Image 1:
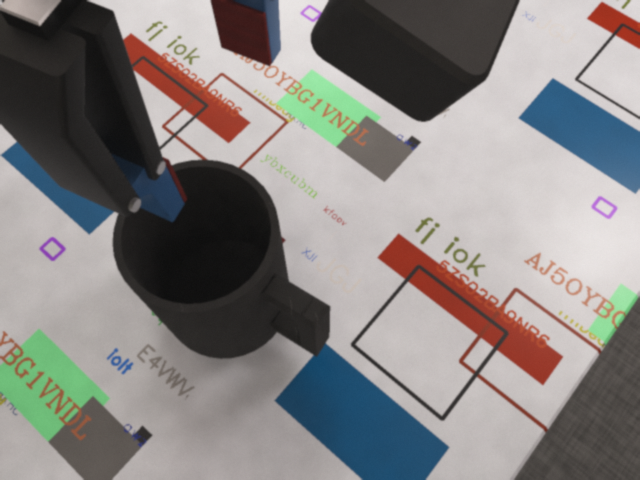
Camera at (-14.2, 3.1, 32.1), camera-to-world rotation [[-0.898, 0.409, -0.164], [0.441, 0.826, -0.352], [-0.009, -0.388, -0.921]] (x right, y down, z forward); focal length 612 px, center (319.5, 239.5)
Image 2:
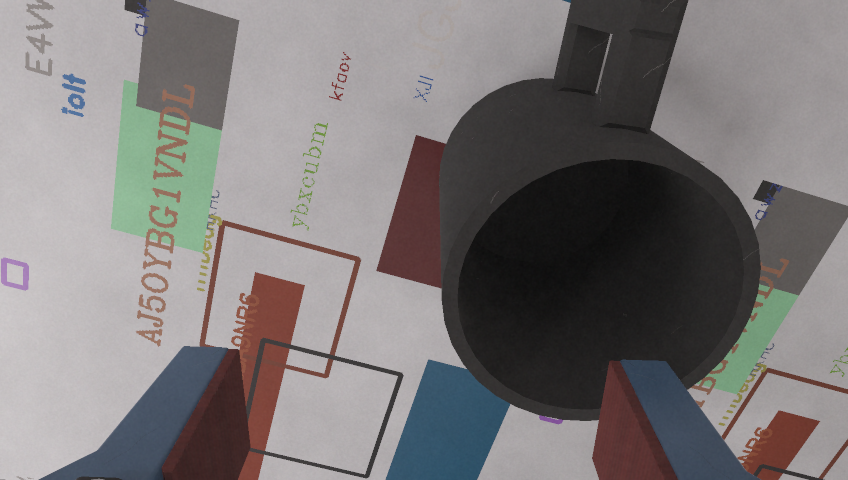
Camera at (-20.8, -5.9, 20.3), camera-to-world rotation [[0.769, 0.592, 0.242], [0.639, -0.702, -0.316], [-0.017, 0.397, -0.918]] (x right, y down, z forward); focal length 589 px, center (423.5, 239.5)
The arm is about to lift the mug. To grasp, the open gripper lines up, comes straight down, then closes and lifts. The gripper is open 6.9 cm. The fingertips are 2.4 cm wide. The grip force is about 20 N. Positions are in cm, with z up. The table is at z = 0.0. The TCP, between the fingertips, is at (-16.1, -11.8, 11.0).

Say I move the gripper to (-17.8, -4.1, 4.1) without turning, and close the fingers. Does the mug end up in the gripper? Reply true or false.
true

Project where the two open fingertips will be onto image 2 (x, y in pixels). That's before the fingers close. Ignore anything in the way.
(434, 6) and (703, 13)

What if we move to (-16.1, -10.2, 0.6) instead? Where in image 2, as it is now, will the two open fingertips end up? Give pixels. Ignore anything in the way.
(357, 179) and (555, 185)

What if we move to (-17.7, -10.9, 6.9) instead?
(259, 236) and (537, 244)

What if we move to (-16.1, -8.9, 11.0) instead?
(334, 298) and (720, 310)
